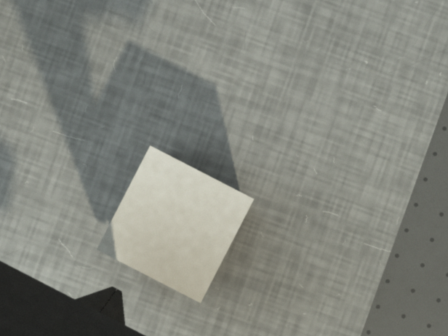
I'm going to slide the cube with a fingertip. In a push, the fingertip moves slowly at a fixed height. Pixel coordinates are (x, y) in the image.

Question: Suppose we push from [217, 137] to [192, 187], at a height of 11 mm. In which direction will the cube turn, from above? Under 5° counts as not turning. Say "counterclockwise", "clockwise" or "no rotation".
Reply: no rotation

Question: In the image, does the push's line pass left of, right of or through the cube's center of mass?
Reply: Through it

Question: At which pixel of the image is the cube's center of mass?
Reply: [176, 221]

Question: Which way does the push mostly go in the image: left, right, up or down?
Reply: down
